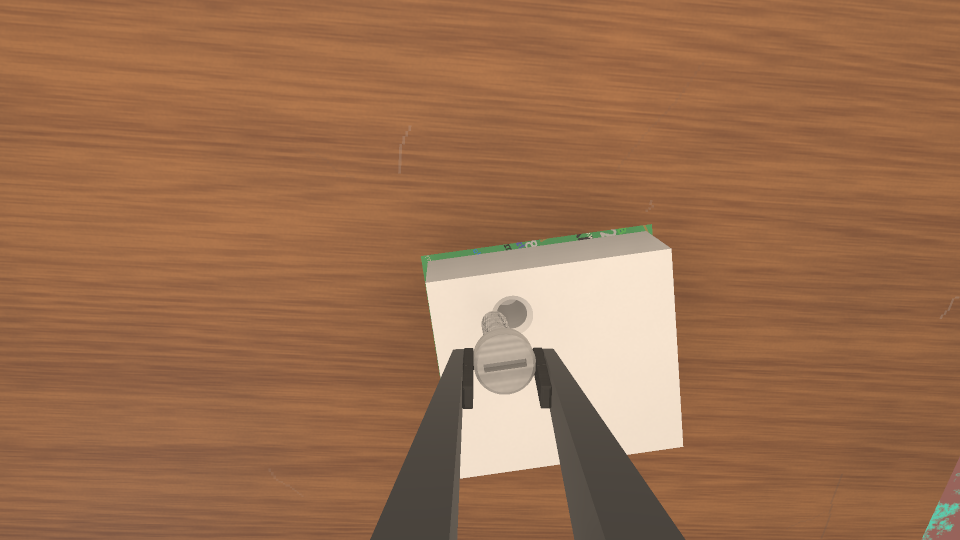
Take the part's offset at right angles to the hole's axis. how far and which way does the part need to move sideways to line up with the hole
4.6 mm right
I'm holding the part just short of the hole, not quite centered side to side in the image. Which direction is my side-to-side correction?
Rightward.
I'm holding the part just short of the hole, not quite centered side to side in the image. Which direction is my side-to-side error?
Leftward.
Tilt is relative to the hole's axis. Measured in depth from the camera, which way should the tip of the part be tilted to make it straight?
Toward the camera
